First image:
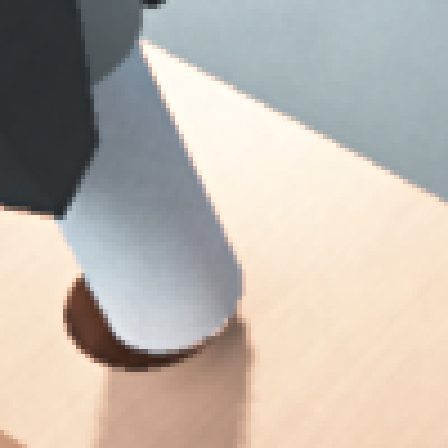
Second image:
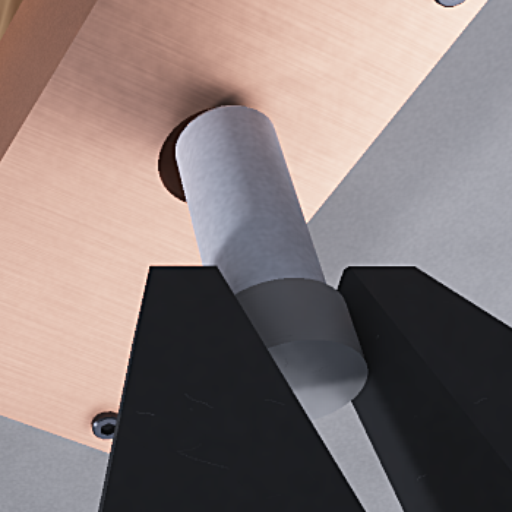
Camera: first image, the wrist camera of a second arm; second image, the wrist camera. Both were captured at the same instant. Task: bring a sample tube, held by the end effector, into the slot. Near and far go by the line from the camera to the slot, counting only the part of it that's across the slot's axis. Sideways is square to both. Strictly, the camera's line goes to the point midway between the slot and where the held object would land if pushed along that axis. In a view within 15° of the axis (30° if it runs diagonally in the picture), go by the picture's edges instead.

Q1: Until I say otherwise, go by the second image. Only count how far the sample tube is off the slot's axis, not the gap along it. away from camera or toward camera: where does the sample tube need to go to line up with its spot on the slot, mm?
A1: away from camera, 3 mm

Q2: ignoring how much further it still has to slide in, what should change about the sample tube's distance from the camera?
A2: make it farther

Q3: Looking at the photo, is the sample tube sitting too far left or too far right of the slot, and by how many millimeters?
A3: Too far right, 2 mm

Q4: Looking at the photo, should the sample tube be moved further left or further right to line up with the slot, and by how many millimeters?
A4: Further left, 2 mm

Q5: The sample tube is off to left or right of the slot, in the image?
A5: Right

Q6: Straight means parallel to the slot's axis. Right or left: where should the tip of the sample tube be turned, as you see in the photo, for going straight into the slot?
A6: left

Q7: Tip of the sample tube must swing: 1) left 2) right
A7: 1

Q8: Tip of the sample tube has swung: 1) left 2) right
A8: 2

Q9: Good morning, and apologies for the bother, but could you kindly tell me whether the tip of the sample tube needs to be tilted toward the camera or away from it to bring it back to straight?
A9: Away

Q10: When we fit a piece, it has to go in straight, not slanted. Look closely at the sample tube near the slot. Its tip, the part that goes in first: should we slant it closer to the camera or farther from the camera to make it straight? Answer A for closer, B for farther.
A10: B

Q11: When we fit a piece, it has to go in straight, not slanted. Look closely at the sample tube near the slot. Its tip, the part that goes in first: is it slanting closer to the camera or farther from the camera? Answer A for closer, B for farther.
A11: A
